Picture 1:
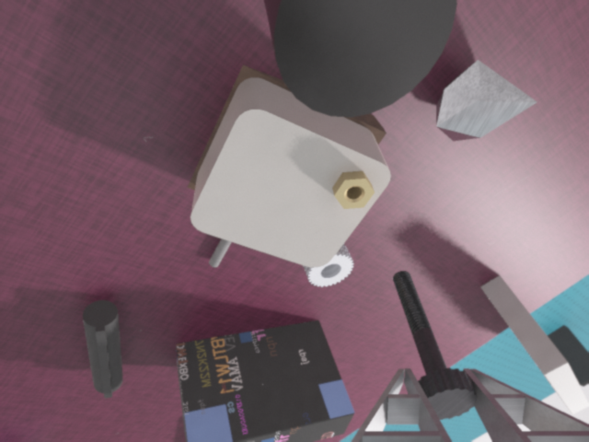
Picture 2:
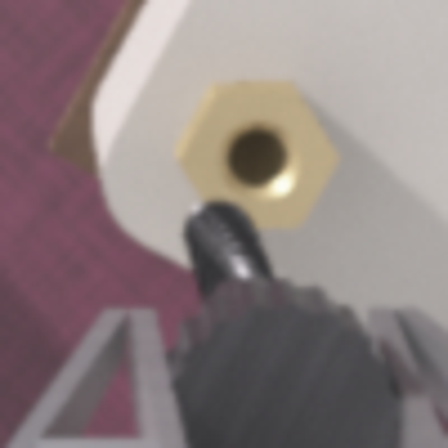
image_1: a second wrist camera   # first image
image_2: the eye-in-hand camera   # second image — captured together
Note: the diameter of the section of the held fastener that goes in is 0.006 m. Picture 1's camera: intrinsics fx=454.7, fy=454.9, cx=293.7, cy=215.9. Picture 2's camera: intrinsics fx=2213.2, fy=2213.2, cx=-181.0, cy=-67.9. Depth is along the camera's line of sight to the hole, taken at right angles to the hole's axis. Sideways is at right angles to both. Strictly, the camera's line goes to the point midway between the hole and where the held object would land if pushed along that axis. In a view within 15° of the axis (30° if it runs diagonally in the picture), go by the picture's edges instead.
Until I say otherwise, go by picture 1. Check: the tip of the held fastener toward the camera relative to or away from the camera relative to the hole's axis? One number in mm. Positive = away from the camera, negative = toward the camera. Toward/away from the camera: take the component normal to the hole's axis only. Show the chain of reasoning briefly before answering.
Picture 1: leading end at [401, 276], hole at [354, 194]
Picture 2: leading end at [218, 232], hole at [258, 160]
Let g be the gap along the axis, d the offset away from picture 1's camera, and s the offset to the right in picture 1
s ≈ 6.1 mm
In picture 1 it looks 30.2 mm out along the axis: 0.6 g + 0.8 d - 0.02 s = 30.2
In picture 2 it looks 4.0 mm out along the axis: 0.24 g - 0.97 d - 0.09 s = 4.0
Solving: g = 42.7 mm, d = 5.9 mm
Final answer: 5.9
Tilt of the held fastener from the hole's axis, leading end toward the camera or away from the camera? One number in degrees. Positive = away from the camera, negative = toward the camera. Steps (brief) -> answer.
If it were straight, the held fastener would be seen about 48° from end-on
It's seen about 48° from end-on
Its rear end leans 48 - 48 = 0°
Final answer: 0
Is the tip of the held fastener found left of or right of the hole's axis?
right
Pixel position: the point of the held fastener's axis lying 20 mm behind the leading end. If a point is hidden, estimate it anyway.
[419, 325]
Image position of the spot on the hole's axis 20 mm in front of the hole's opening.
[364, 226]
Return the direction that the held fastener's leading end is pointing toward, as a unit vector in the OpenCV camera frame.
[-0.08, -0.61, 0.79]
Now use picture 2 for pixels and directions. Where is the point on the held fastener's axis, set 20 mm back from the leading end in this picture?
[243, 302]
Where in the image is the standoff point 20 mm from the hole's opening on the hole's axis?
[282, 208]
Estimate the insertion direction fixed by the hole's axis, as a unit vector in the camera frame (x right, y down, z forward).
[0.09, -0.12, 0.99]
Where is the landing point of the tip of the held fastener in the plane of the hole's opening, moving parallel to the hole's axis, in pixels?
[181, 126]
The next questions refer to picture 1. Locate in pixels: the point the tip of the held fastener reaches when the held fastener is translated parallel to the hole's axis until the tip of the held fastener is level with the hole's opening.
[373, 200]
